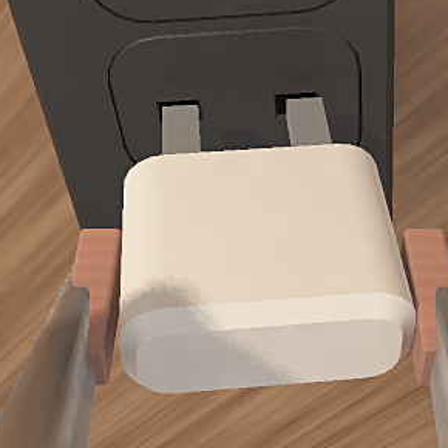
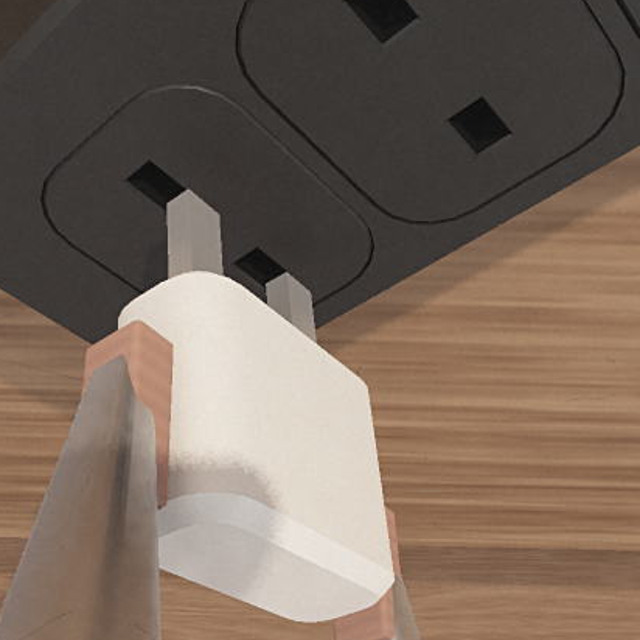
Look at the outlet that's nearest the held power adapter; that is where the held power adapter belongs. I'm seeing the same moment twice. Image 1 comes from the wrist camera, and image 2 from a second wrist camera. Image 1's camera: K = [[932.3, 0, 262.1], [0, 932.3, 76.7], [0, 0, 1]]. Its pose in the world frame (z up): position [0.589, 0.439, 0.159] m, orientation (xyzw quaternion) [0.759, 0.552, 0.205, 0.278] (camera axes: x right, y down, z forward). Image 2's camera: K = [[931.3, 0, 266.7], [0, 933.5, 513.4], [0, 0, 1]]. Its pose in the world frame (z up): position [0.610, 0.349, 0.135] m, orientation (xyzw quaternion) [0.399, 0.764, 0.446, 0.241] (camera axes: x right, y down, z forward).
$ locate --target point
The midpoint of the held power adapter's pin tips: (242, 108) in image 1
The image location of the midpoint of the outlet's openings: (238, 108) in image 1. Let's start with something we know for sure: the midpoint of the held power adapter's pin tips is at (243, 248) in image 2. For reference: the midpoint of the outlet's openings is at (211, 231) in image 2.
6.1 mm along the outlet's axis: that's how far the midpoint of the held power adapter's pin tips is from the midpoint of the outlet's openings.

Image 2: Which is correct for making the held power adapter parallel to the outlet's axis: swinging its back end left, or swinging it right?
left

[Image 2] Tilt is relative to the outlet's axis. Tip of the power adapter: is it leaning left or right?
Left.

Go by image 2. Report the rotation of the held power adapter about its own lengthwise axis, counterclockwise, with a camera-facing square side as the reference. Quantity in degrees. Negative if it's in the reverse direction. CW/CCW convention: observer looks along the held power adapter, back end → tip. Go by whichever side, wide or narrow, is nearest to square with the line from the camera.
36

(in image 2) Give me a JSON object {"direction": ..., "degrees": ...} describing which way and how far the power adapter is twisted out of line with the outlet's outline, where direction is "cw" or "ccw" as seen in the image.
{"direction": "cw", "degrees": 5}

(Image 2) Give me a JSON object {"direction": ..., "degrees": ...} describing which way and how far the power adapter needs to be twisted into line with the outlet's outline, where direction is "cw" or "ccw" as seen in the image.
{"direction": "ccw", "degrees": 5}

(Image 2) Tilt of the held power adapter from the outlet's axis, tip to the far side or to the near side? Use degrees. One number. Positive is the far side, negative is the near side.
-2

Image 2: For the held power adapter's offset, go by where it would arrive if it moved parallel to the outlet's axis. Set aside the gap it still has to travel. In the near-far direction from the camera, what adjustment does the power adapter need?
Move it farther from the camera.

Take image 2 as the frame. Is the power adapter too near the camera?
Yes

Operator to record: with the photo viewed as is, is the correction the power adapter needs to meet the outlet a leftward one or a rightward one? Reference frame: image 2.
Leftward

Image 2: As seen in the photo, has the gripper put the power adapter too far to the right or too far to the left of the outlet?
It has put it too far to the right.
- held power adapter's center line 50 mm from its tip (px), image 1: (269, 344)
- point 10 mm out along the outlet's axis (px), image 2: (209, 281)
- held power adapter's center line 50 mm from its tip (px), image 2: (267, 564)
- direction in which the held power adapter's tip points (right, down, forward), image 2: [-0.07, -0.89, 0.44]
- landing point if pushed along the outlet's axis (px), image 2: (244, 218)
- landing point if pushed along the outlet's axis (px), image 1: (242, 86)
